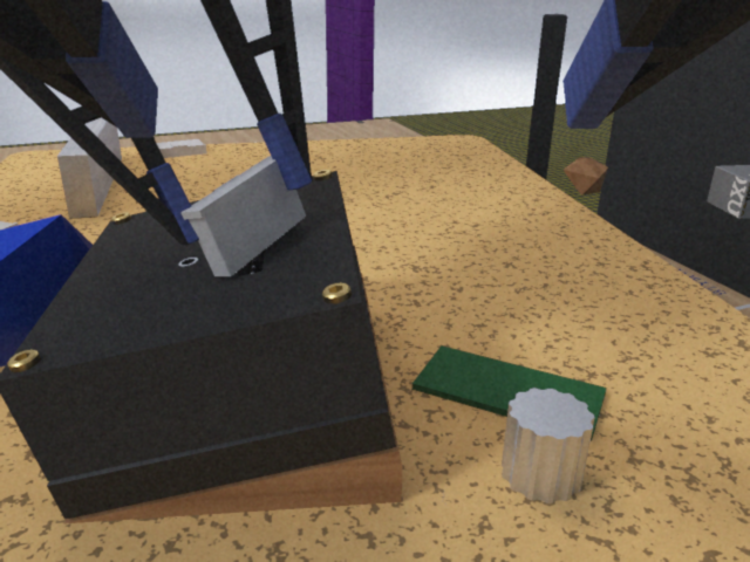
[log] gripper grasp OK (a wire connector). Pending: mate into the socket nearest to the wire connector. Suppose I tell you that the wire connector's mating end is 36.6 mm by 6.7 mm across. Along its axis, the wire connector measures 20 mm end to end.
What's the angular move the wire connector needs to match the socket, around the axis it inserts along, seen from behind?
37 degrees counterclockwise
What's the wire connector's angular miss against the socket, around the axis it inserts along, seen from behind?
37 degrees clockwise
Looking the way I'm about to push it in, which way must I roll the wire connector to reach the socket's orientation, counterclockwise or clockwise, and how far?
Counterclockwise, 37°.
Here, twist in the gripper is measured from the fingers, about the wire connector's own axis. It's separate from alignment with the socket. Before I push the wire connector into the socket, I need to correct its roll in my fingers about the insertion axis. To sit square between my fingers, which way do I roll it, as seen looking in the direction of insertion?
Clockwise
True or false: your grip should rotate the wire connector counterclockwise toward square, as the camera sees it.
False
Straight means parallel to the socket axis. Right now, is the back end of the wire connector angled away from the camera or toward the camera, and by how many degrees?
Away from the camera, 2 degrees
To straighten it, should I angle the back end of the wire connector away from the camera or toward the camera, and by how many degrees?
Toward the camera, 2 degrees
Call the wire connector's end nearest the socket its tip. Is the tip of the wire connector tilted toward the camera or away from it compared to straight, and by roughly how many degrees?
Toward the camera, 2°
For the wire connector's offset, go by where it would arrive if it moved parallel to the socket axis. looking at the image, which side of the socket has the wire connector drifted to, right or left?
right
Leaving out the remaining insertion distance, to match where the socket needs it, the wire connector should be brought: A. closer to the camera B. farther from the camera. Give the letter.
B
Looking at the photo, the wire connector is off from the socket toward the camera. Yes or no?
Yes
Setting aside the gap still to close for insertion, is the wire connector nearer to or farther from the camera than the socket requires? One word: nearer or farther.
nearer
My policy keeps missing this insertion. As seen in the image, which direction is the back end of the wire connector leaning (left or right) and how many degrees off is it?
Left, 6 degrees
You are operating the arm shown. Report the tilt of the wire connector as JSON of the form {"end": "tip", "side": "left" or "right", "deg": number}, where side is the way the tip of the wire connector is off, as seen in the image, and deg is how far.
{"end": "tip", "side": "right", "deg": 6}
